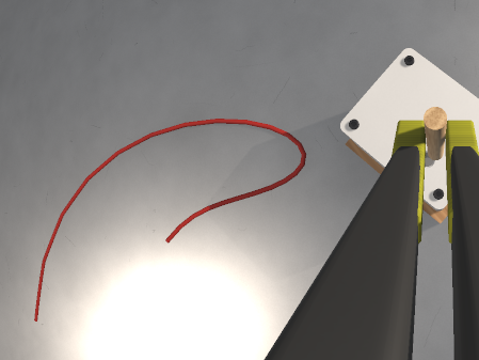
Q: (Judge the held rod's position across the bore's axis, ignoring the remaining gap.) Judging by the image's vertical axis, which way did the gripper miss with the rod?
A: Down

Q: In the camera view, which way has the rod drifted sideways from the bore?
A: To the right

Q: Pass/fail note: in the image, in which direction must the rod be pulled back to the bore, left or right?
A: Left

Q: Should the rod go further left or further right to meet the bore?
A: left
